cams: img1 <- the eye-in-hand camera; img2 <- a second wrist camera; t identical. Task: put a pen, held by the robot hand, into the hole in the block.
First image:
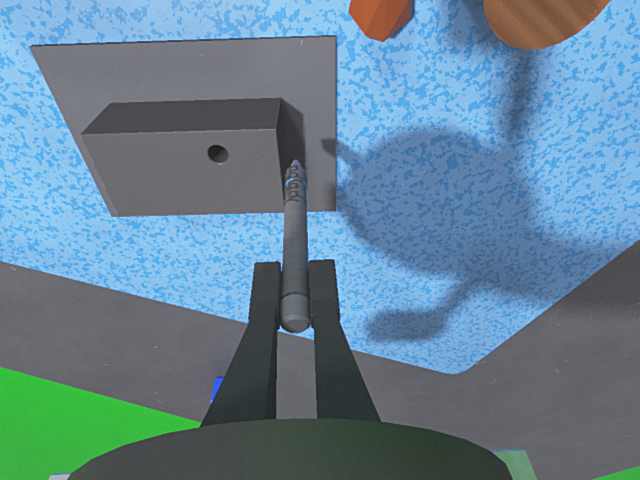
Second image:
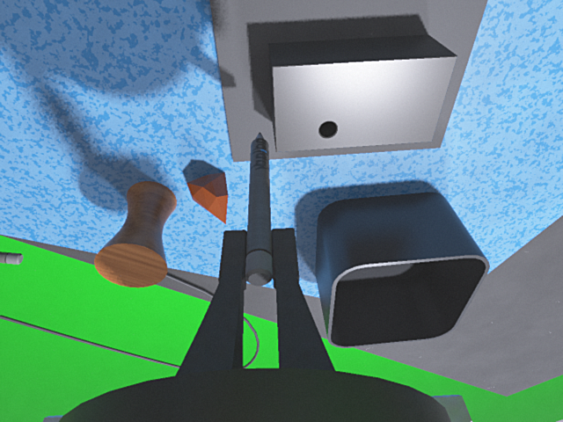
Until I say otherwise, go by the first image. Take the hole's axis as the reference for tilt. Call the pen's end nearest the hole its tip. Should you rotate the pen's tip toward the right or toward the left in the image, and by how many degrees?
Toward the right, 2°
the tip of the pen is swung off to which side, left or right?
left
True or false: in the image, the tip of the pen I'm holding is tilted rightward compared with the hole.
False
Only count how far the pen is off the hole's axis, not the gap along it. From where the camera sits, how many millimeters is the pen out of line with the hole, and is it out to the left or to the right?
35 mm, to the right
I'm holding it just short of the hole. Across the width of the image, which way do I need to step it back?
To the left.
